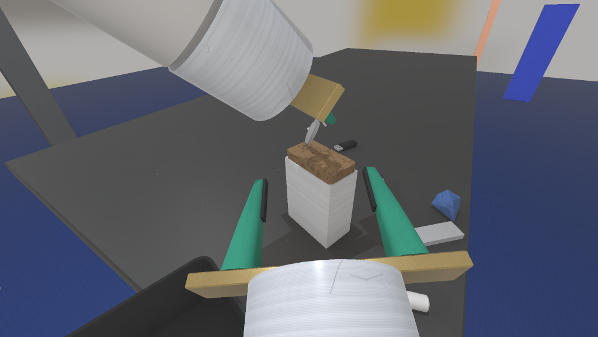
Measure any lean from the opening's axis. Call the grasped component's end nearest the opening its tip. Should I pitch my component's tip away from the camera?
No.
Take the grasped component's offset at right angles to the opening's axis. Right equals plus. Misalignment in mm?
2 mm
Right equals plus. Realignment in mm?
-2 mm
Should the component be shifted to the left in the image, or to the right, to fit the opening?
It should be shifted to the left.
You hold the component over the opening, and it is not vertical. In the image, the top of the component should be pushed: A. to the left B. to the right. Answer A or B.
A
